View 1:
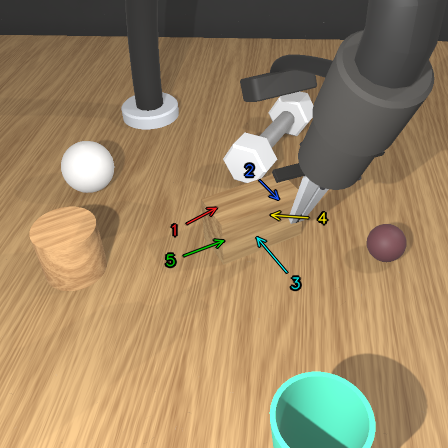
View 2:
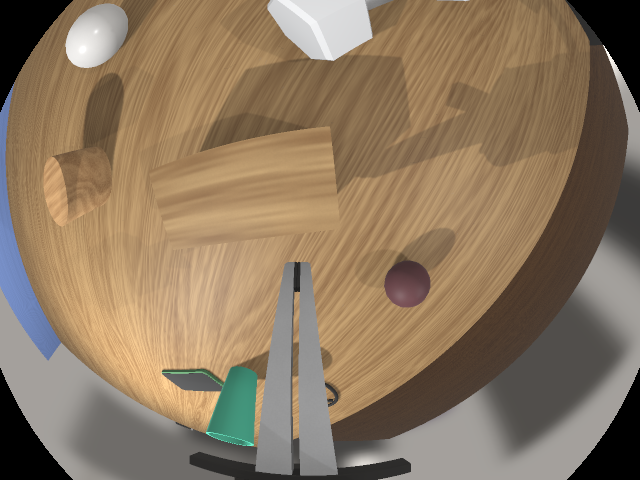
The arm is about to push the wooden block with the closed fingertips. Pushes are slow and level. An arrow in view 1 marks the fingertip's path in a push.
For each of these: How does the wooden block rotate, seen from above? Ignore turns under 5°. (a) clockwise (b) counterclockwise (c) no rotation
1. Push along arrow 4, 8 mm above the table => b
